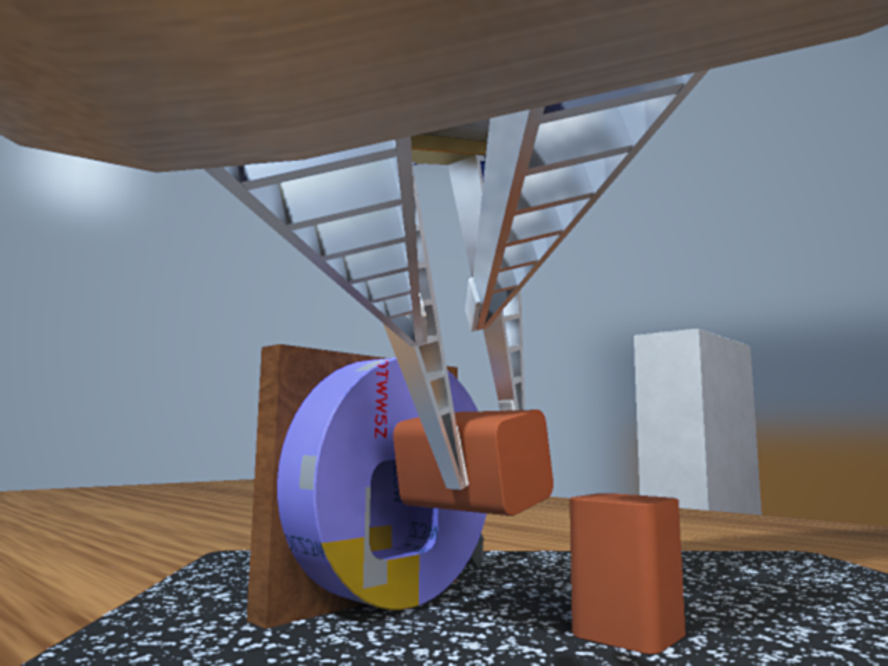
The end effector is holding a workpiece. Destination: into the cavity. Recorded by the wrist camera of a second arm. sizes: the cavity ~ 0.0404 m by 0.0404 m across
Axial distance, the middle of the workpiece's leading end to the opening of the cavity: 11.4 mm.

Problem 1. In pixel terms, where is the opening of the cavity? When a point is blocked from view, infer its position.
(405, 507)

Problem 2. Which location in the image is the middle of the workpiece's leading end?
(424, 457)

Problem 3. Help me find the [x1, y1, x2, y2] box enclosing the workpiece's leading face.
[391, 411, 454, 507]

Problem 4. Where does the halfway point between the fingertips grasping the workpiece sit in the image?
(489, 468)

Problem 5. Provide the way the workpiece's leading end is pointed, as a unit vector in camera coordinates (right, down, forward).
[-0.75, 0.10, 0.65]

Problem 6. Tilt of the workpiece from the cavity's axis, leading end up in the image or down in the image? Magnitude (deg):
Down, 0.5 degrees

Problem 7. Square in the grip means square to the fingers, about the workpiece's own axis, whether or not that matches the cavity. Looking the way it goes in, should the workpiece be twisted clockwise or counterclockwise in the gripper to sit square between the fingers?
It should be twisted counterclockwise in the gripper.

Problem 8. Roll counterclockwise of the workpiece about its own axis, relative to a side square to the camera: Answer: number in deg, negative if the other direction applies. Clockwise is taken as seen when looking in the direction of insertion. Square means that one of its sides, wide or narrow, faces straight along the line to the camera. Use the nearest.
13.3

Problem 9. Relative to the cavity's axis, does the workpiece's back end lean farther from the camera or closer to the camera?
Farther

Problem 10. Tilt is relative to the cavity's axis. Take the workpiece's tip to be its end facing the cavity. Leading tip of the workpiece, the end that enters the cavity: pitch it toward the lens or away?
Away

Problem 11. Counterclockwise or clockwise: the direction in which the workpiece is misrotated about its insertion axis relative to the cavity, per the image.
counterclockwise

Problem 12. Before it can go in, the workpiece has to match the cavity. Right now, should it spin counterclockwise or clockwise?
clockwise
